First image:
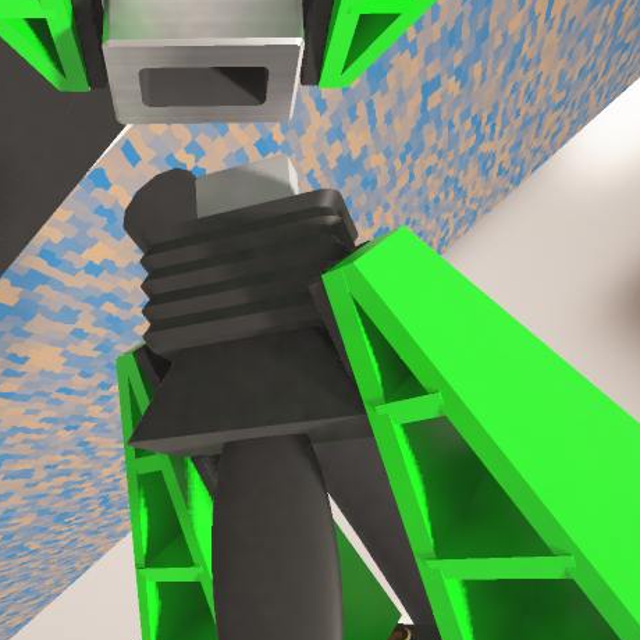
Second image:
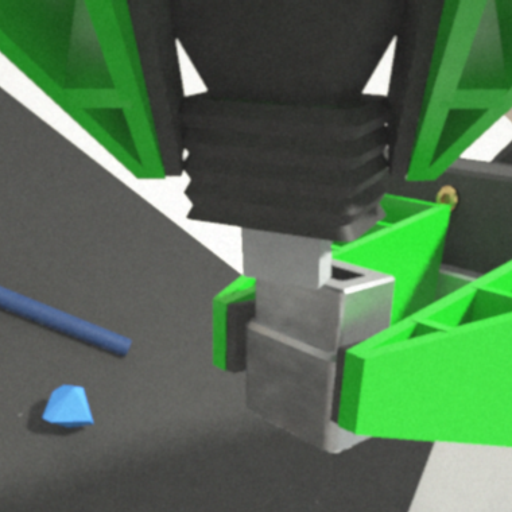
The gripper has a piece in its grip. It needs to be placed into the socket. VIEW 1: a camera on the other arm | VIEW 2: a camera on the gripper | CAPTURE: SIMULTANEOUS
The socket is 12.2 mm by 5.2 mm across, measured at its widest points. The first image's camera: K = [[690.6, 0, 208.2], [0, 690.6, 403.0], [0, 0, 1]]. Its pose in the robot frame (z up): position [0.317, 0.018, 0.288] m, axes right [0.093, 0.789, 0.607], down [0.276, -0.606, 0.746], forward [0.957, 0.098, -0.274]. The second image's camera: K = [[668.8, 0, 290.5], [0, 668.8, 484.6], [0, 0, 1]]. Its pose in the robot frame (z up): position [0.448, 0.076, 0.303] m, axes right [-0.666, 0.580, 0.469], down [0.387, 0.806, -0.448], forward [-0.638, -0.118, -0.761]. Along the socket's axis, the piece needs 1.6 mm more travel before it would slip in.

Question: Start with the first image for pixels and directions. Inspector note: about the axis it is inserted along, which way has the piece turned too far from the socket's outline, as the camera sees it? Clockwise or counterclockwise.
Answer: counterclockwise
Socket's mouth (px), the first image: (203, 87)
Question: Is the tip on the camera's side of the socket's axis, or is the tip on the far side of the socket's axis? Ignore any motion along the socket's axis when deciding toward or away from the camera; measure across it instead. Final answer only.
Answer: Far side
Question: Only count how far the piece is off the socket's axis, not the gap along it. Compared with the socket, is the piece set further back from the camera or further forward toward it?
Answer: Further back
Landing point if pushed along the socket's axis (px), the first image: (245, 160)
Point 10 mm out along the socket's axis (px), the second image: (327, 193)
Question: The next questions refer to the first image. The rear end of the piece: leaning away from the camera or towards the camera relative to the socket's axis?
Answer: Away
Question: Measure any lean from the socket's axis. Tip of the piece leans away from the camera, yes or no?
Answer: No
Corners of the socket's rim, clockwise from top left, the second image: (281, 263), (306, 257), (367, 275), (342, 281)
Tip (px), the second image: (286, 278)
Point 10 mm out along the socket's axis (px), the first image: (205, 178)
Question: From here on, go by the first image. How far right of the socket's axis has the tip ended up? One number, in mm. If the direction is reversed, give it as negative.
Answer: +4
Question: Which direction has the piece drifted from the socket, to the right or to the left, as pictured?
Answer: It has drifted to the right.
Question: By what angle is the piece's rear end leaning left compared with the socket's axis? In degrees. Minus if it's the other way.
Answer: -2
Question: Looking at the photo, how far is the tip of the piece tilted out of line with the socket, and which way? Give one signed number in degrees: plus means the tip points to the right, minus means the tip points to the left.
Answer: -2°
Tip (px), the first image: (245, 173)
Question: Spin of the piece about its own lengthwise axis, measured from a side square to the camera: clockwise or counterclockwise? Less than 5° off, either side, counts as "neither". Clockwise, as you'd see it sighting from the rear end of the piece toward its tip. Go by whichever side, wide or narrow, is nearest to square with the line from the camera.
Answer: Counterclockwise
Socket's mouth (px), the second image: (323, 269)
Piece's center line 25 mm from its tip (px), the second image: (285, 43)
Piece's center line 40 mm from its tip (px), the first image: (271, 539)
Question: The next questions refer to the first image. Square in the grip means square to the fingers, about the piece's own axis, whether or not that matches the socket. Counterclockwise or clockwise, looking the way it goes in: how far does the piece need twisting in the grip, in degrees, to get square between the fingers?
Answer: counterclockwise, 26 degrees
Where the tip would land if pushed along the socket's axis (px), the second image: (285, 291)
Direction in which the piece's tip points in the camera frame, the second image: [0.00, 0.80, 0.60]
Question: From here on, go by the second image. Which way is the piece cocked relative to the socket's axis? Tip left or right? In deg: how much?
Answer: Right, 1°
